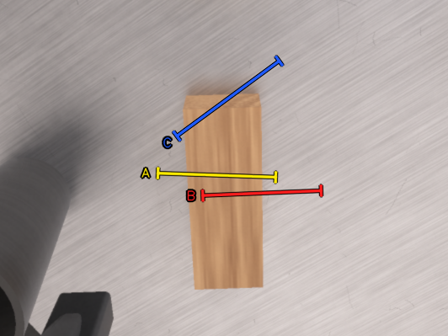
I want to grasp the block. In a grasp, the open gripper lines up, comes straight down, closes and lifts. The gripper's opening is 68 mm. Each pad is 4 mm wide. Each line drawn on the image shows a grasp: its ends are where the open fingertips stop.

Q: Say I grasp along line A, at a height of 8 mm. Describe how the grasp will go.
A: It's held firmly, and lifts cleanly.
